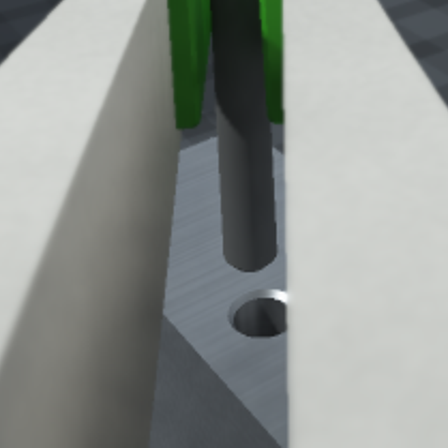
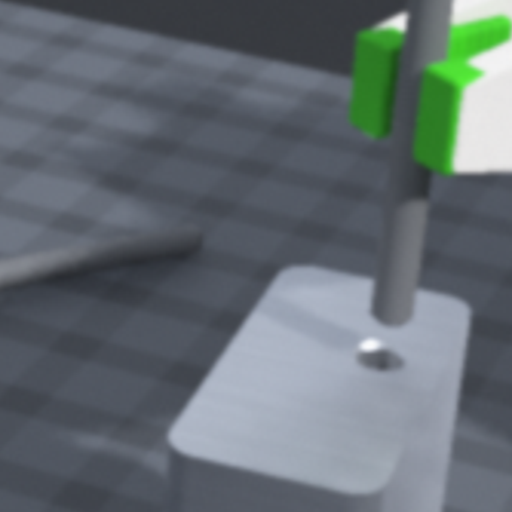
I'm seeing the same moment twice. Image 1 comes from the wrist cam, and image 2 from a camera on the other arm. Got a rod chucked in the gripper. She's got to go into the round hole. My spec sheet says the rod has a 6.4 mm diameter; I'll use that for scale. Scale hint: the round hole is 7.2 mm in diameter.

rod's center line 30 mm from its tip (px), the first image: [238, 14]
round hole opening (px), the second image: [380, 356]
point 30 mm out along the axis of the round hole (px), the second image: [402, 173]
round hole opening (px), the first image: [263, 312]
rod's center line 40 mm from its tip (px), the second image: [423, 64]
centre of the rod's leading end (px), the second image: [390, 319]
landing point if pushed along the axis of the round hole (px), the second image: [385, 359]
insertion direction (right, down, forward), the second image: [-0.07, 0.87, 0.48]
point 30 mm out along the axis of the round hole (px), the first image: [248, 68]
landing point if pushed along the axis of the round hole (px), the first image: [254, 314]
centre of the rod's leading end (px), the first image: [250, 260]
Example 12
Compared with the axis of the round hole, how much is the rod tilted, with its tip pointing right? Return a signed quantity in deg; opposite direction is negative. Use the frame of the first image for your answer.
-1
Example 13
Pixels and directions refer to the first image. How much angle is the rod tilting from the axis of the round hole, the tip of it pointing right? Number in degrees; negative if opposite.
-1
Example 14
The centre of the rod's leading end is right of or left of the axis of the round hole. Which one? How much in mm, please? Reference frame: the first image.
left, 1.1 mm
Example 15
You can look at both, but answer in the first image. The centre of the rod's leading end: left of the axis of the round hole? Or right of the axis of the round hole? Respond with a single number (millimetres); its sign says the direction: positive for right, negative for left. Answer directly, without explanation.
-1.1
